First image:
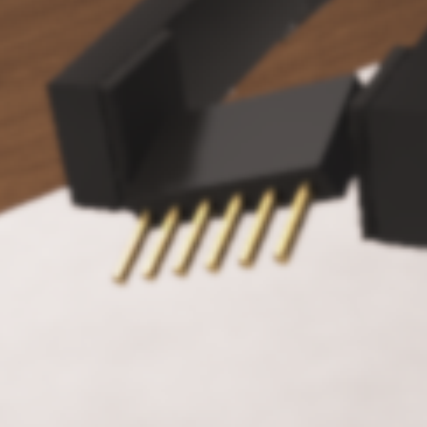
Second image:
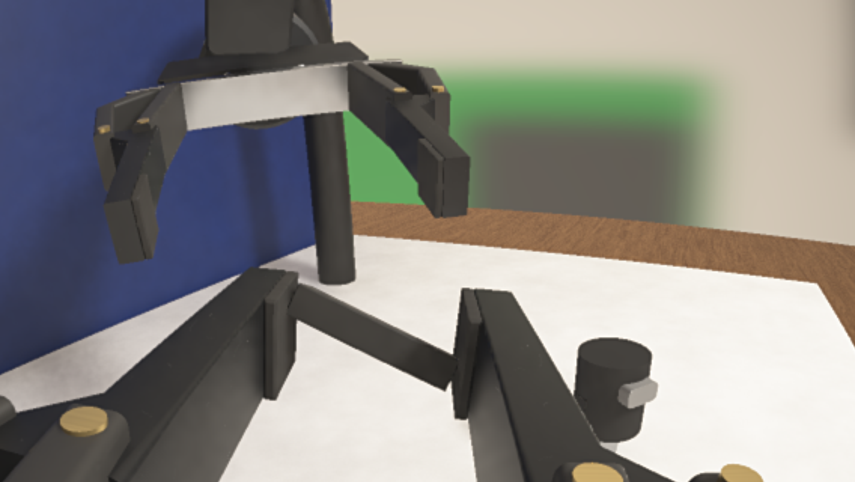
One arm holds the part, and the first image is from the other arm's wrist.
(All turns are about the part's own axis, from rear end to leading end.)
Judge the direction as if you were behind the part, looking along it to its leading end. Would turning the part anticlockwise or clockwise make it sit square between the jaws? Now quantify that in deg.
Anticlockwise, 20°
